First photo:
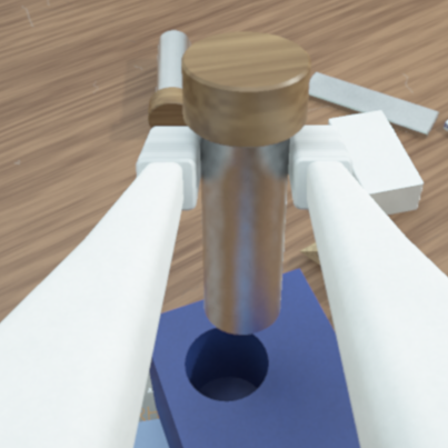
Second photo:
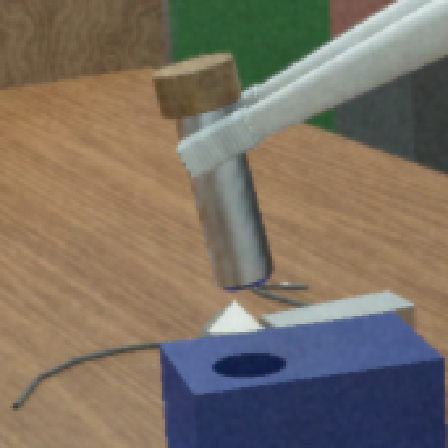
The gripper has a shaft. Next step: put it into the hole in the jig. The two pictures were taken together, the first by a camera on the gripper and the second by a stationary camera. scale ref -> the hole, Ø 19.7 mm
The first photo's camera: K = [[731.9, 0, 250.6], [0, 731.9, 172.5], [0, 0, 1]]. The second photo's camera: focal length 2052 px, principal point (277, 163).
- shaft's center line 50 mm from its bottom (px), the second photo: (200, 98)
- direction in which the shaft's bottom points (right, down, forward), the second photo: [0.24, 0.95, 0.20]
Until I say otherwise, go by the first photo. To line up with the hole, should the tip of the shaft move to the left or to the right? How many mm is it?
left, 3.6 mm
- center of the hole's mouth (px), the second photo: (249, 365)
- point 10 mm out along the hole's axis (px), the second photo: (247, 329)
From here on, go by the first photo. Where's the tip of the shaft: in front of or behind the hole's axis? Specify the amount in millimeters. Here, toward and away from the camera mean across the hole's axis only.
in front, 0.3 mm
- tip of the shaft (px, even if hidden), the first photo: (242, 310)
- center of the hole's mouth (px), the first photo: (226, 362)
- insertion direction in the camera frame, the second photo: [0.05, 0.97, 0.24]
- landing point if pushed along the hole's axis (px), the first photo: (242, 363)
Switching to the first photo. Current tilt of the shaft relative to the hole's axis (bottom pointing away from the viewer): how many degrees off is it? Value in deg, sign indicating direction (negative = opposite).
-11
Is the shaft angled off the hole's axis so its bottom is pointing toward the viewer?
yes
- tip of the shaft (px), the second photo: (246, 282)
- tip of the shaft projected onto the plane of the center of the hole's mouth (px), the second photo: (251, 360)
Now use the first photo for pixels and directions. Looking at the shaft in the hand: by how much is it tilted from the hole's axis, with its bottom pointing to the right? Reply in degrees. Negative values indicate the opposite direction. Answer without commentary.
-1
